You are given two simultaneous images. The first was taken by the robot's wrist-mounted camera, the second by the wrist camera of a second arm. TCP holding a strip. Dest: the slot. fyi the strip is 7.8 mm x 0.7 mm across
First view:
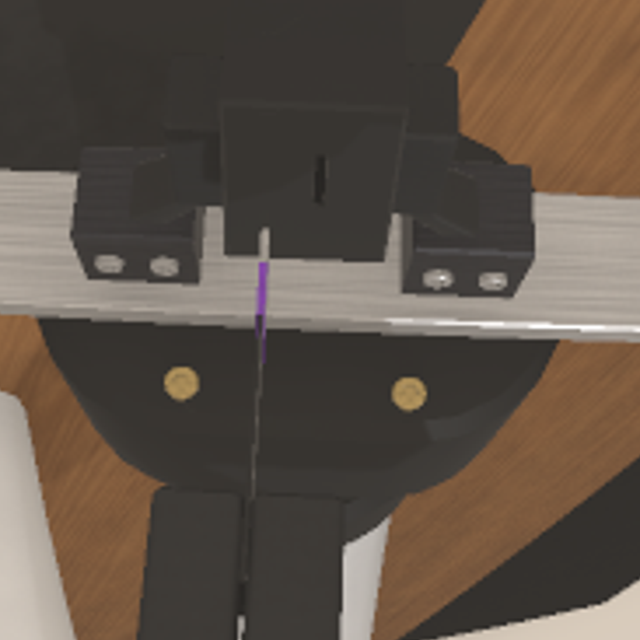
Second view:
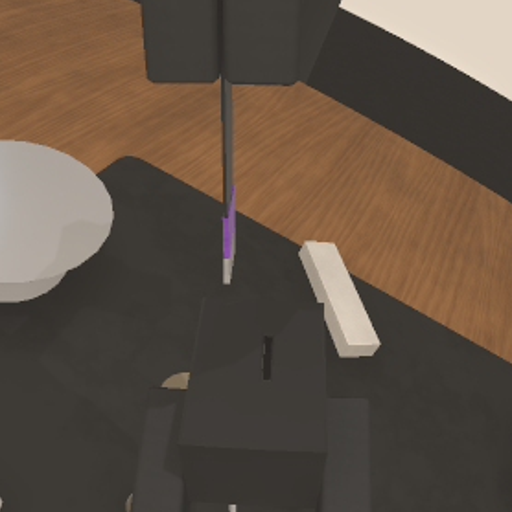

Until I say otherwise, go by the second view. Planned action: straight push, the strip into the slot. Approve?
Not yet. Tilt the strip's tail end 4° toward the viewer, pivoting on its tip. Move the strip 5 mm to the right and 5 mm toward the viewer. Then guide it straight in.
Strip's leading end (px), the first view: (265, 254)
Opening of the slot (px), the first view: (320, 182)
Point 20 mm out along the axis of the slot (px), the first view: (316, 342)
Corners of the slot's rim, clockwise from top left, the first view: (316, 157), (327, 157), (324, 206), (313, 205)
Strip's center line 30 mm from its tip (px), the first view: (246, 538)
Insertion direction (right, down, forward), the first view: [0.07, -0.81, 0.59]
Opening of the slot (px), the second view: (267, 356)
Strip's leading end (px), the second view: (229, 265)
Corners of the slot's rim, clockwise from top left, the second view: (264, 334), (272, 335), (270, 379), (261, 379)
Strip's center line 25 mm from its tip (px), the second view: (226, 85)
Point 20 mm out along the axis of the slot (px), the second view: (270, 248)
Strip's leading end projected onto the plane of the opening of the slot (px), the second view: (232, 331)
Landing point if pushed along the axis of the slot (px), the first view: (271, 152)
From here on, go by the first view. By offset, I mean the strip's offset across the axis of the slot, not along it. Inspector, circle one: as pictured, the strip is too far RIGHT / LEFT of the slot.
Left
